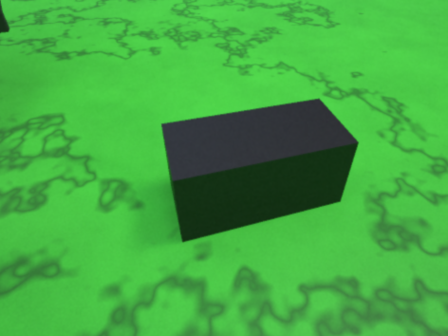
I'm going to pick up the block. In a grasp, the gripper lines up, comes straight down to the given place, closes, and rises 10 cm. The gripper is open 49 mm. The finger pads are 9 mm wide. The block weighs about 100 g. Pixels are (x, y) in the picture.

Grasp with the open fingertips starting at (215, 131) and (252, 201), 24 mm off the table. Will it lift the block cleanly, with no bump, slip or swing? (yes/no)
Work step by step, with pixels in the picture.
Way in: clear.
The fingers overlap it by 16 mm from their tips.
Width at the pads: 37 mm
Once gripped, the pads press on it about 5° from head-on.
Weight: about 100 g
Center of mass: (255, 165), 12 mm horizontally from the middle of where it's gripped
The pads can hold that.
Answer: yes
